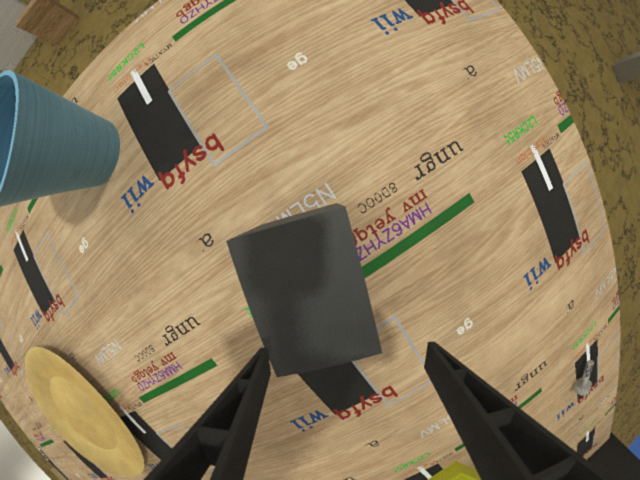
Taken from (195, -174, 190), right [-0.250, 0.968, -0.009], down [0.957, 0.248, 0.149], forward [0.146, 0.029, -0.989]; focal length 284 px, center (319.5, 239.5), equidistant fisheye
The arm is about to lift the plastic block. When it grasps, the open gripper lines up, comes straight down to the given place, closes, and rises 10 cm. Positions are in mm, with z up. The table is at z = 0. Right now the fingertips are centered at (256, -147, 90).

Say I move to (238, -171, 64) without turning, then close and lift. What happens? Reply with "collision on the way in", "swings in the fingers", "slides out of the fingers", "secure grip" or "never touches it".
secure grip

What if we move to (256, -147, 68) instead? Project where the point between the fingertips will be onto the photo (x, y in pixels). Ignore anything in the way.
(345, 336)

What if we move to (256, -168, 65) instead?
(303, 323)

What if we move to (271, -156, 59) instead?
(320, 348)

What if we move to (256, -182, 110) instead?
(255, 368)

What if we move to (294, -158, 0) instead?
(309, 334)

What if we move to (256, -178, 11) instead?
(294, 285)

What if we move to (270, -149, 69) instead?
(334, 360)

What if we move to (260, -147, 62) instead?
(342, 338)
